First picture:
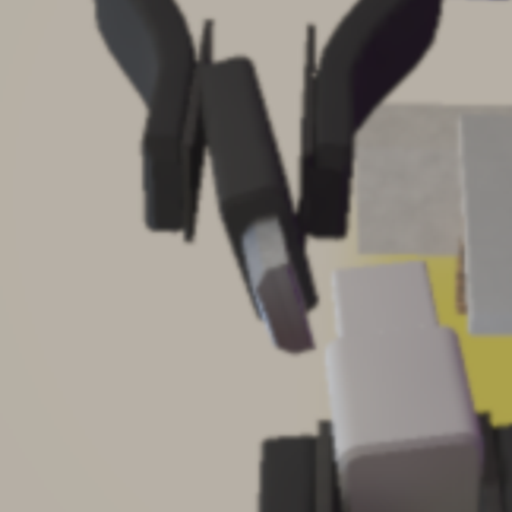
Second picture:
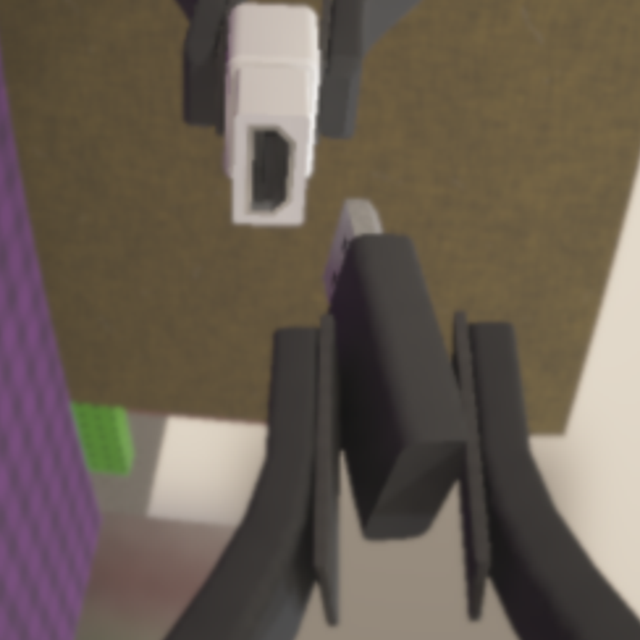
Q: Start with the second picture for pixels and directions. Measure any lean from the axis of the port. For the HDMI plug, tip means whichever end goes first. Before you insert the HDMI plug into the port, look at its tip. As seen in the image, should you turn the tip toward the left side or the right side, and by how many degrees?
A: The right side, 6 degrees

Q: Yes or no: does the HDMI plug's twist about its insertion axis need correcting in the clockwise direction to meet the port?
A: No

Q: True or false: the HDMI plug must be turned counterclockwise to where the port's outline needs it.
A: True

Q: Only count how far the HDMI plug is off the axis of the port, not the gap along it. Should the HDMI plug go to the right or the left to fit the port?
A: It should go to the left.

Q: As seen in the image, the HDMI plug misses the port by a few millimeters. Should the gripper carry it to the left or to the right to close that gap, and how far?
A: To the left, 10.0 mm

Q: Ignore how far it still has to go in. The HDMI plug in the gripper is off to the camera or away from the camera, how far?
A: Away from the camera, 4.8 mm.

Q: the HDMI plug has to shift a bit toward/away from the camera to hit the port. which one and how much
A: toward, 4.8 mm
